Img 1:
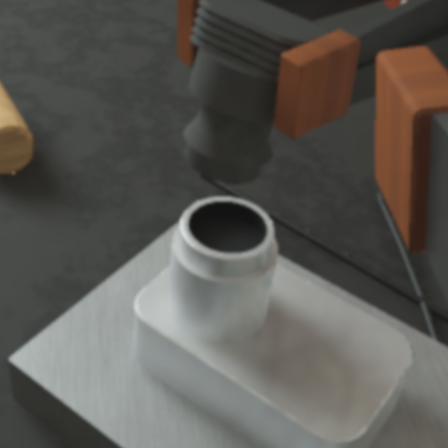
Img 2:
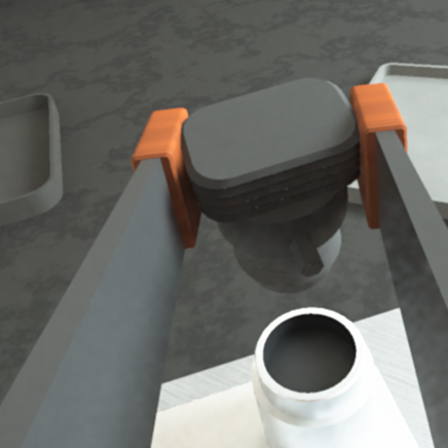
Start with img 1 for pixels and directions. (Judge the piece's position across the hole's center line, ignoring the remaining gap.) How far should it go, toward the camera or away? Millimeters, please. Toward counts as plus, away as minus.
-5.8 mm
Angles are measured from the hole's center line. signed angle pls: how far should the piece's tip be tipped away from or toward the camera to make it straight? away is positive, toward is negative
+9°
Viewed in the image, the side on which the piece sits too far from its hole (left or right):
Left
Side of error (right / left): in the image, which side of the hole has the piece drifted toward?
Left
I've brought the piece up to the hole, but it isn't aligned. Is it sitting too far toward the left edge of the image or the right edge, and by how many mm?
The left edge, 3.6 mm
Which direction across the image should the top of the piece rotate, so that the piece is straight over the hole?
Left
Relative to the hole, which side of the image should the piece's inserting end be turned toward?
Right
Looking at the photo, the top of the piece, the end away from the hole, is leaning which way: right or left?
right
